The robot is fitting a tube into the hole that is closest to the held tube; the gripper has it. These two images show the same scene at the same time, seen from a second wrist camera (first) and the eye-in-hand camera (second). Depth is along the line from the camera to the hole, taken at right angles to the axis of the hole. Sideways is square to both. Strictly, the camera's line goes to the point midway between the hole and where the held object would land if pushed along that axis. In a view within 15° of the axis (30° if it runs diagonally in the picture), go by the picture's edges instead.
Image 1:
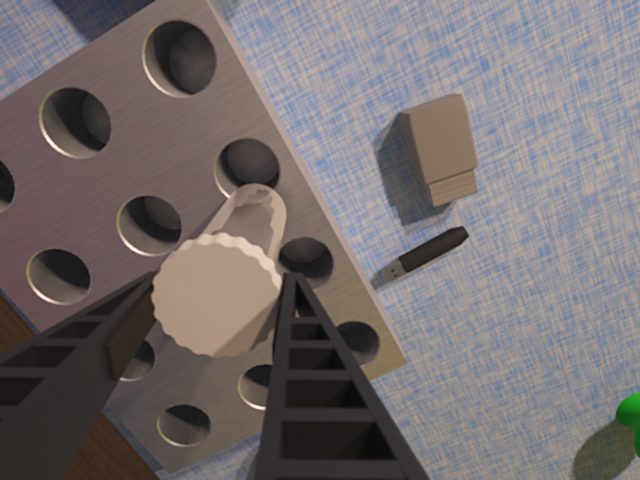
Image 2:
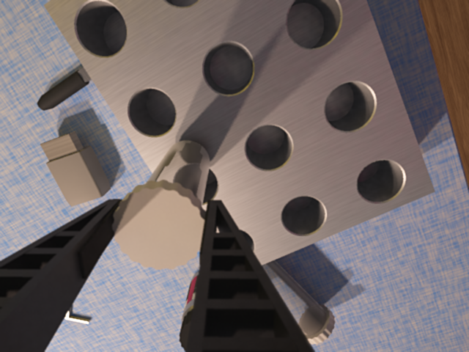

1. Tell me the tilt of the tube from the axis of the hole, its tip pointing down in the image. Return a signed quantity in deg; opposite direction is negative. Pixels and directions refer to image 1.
0
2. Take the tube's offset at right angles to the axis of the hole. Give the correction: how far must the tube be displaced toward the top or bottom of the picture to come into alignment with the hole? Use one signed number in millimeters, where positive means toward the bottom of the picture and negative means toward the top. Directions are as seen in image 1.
-16.7 mm
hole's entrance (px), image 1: (247, 171)
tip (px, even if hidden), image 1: (256, 213)
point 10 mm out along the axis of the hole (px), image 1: (244, 176)
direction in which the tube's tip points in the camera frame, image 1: [0.00, -0.34, 0.94]
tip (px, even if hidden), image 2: (187, 161)
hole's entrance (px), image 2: (195, 184)
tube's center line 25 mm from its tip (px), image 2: (181, 176)
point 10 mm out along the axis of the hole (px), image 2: (193, 191)
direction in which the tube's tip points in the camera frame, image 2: [0.00, -0.34, 0.94]
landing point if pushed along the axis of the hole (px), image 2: (189, 158)
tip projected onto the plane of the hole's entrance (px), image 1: (257, 209)
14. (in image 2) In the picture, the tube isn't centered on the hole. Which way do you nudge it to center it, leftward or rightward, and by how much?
Rightward, 10.2 mm
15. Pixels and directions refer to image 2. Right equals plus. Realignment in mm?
10.2 mm
